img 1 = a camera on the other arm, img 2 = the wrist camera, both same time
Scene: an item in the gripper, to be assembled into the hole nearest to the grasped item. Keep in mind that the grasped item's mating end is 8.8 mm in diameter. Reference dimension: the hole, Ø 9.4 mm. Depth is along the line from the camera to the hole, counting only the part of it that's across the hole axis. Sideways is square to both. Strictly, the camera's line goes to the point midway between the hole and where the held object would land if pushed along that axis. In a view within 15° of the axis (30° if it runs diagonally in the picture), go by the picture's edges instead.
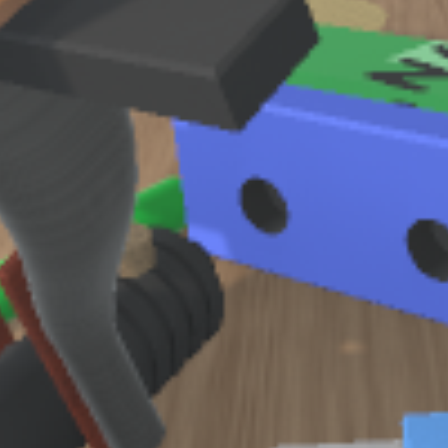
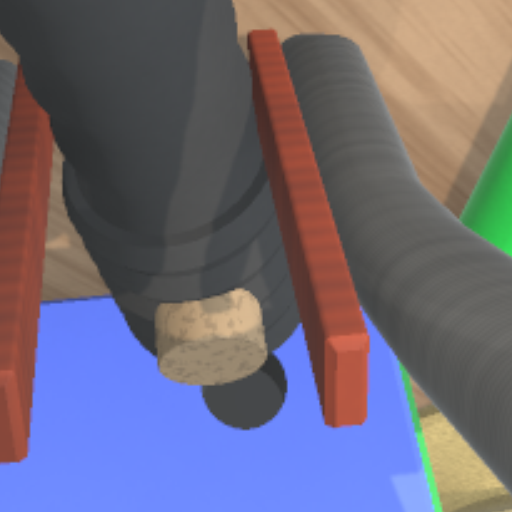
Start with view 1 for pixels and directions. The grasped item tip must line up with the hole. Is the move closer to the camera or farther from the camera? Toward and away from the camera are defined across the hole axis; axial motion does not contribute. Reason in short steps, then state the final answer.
View 1: tip at (190, 265), hole at (263, 206)
View 2: tip at (228, 300), hole at (243, 383)
Let g be the gap along the axis, d the offset away from view 1's camera, and s the offset downward in view 1
s ≈ 1.2 mm
In view 1 it looks 13.1 mm out along the axis: 0.74 g + 0.68 d = 13.1
In view 2 it looks -1.8 mm across the axis (right is positive): 0.69 d - 0.72 s = -1.8
Solving: g = 18.9 mm, d = -1.4 mm
=> Farther
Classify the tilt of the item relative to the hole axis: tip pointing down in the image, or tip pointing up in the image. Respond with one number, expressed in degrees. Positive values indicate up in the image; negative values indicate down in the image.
6
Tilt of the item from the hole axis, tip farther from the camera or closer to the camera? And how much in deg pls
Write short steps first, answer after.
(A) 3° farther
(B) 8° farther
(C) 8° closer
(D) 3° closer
If it were straight, the item would be seen about 51° from end-on
It's seen about 43° from end-on
Its back end leans 51 - 43 = 8° closer to the camera, so its tip points farther from the camera
=> B
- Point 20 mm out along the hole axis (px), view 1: (176, 264)
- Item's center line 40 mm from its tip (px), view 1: (15, 424)
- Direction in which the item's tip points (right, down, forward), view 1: [0.49, -0.31, 0.82]
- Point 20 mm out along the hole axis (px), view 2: (247, 294)
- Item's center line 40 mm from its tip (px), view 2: (130, 43)
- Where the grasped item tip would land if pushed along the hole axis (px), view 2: (227, 383)
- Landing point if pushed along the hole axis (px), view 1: (273, 209)
